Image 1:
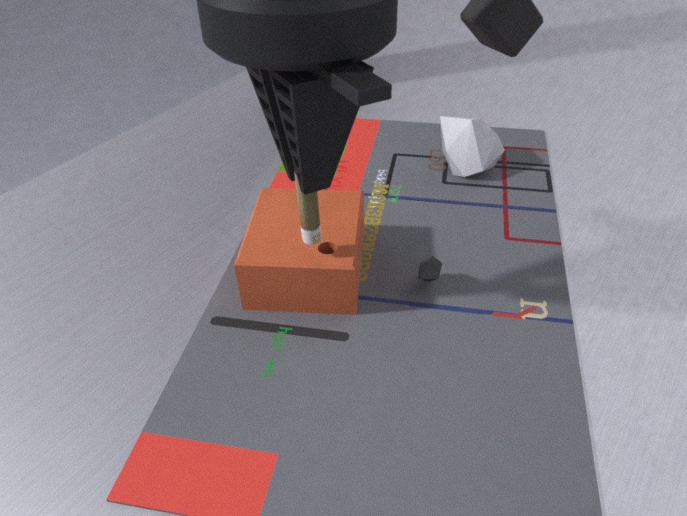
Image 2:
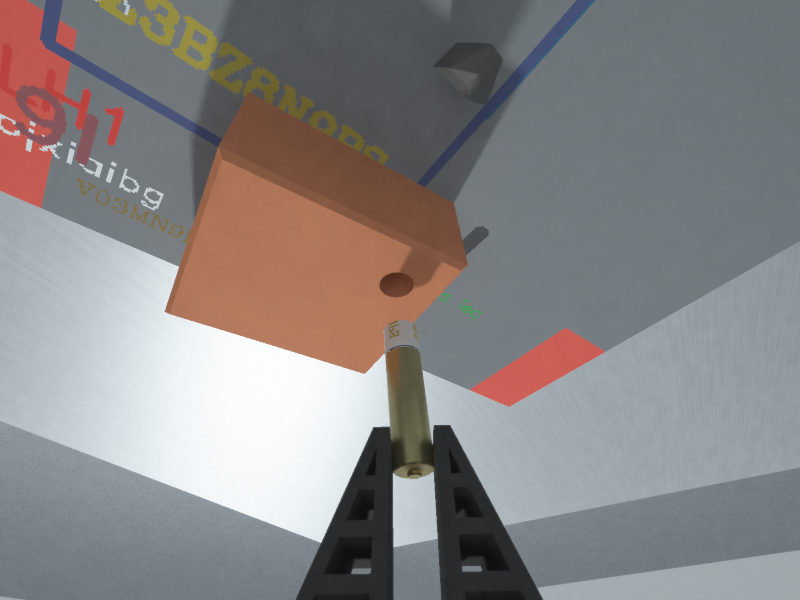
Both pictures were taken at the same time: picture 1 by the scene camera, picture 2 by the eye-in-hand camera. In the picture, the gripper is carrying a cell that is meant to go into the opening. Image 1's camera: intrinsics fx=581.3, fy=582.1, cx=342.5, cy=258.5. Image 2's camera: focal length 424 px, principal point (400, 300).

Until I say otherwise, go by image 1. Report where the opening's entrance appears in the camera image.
(327, 247)

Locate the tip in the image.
(311, 238)

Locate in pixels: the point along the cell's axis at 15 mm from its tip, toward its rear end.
(309, 217)

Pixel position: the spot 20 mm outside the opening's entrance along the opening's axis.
(325, 218)

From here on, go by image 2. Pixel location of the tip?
(400, 329)

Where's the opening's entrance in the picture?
(396, 285)

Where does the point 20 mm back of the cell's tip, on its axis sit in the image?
(405, 385)

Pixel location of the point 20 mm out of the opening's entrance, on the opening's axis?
(398, 334)

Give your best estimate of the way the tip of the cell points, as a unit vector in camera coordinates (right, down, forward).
[-0.08, -0.74, 0.67]

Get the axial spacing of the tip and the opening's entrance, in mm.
10.6 mm

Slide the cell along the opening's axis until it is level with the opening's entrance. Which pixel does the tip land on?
(399, 305)

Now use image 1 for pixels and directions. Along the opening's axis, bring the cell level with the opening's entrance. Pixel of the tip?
(313, 253)

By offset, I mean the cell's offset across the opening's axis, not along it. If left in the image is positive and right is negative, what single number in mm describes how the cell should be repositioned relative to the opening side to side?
-8.3 mm

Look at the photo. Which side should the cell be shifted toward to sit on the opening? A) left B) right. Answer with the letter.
B

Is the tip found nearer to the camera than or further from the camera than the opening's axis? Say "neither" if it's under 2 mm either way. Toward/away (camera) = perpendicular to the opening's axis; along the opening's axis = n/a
nearer

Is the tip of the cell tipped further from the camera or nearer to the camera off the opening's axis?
further

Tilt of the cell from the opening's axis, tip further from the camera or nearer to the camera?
further
